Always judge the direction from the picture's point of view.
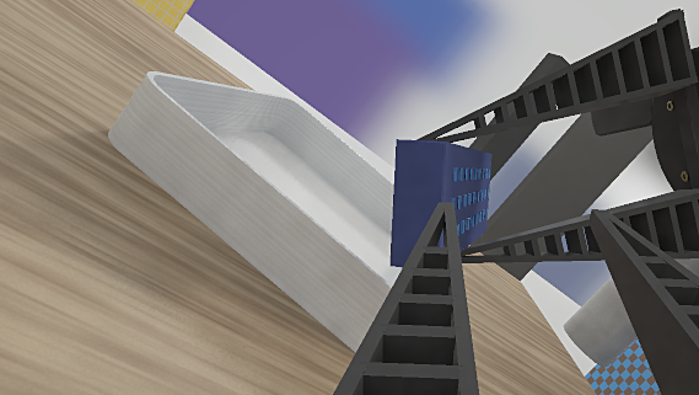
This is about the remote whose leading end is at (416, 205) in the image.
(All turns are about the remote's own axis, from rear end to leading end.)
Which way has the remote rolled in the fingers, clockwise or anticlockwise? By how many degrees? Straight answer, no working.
17 degrees clockwise
